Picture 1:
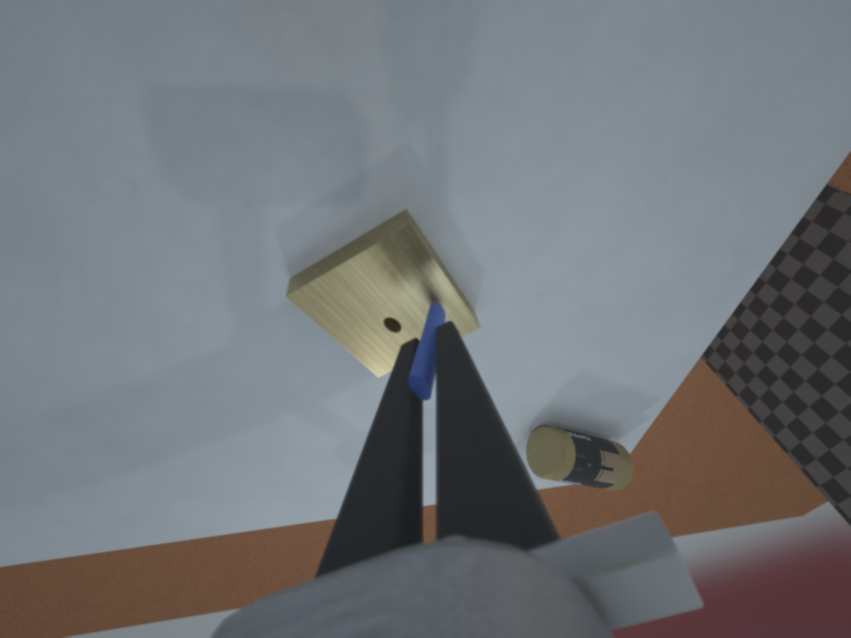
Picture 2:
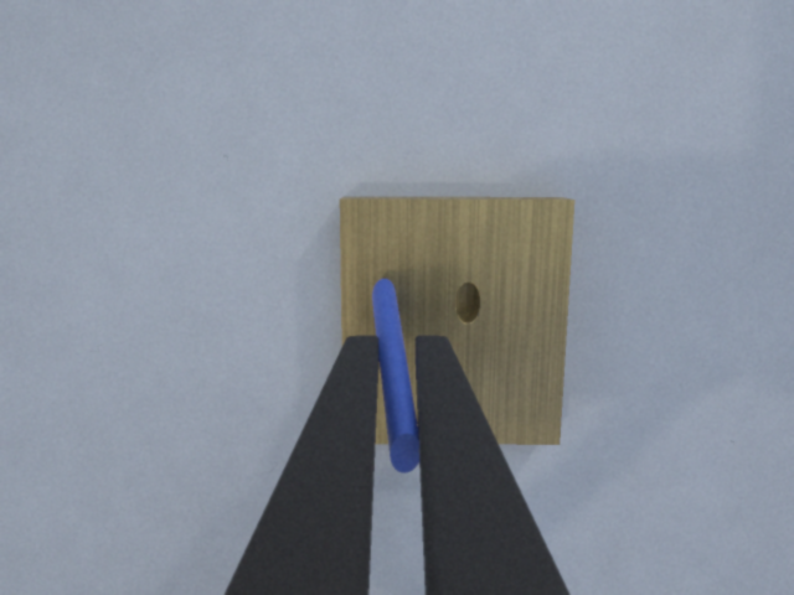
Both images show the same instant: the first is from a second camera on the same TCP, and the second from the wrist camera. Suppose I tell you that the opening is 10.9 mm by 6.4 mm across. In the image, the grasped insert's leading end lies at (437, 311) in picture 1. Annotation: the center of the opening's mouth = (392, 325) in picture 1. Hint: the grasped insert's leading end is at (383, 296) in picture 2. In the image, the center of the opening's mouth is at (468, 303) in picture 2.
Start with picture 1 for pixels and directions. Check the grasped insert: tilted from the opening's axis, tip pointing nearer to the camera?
No
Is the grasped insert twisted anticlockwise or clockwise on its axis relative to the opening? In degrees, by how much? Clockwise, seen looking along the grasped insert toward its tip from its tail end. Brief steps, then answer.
Across its tip, its midline runs from (432, 314) to (443, 309)
Matched to the opening, that would run from (432, 314) to (443, 309)
So it's rolled about 0°
So: 0 deg
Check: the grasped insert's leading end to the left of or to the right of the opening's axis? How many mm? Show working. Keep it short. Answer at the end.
Tip at (437, 311), opening at (392, 325)
Gap along the axis ≈ 3.2 mm
Pushed straight in, it lands at (436, 307)
Its miss has a component of 46.5 px to the right
Scale that way ≈ 2.19 px/mm
Offset = 46.5 / 2.19 = 21.2 mm
So: 21.2 mm right
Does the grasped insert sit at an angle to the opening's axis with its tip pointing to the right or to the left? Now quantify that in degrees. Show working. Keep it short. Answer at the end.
Tip at (437, 311)
50 mm back along its center line: (422, 379)
If it were straight, that would be at (460, 406)
The difference has a component of 33.8 px to the left
At about 2.95 px/mm, that's 33.8 / 2.95 = 11.5 mm
Its tail end leans asin(11.5 / 50) = 13° that way, so its tip points to the right
So: 13 deg right
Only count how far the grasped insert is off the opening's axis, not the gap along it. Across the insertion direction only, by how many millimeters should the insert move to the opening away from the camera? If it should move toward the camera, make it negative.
+6.6 mm
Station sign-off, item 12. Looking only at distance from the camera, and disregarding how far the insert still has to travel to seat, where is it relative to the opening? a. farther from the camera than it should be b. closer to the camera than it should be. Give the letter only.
b
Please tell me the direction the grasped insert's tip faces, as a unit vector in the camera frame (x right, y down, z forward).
[0.12, -0.44, 0.89]
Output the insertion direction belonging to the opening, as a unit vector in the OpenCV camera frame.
[-0.14, -0.66, 0.74]
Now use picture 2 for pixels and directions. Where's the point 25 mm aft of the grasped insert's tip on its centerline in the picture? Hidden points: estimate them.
(392, 355)
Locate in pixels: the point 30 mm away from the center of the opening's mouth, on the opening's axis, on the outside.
(482, 332)
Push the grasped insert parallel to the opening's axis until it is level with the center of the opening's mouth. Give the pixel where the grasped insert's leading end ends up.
(384, 293)
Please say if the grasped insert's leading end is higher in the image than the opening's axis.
Yes
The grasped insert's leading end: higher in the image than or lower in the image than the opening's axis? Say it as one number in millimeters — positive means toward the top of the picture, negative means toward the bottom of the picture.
2.6
